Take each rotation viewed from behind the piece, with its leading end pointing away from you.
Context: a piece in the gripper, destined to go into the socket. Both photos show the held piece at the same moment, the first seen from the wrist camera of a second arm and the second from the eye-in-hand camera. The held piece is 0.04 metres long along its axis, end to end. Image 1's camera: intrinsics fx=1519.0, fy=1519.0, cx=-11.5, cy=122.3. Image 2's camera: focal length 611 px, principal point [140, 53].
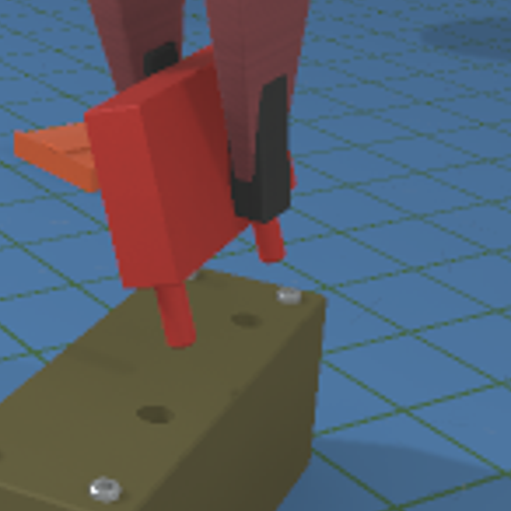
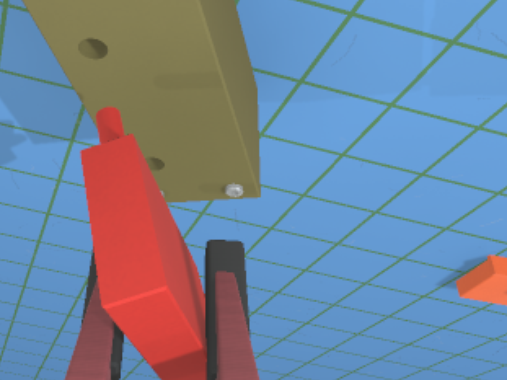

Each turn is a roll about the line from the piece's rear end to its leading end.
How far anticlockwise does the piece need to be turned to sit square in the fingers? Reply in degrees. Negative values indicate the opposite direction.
-16
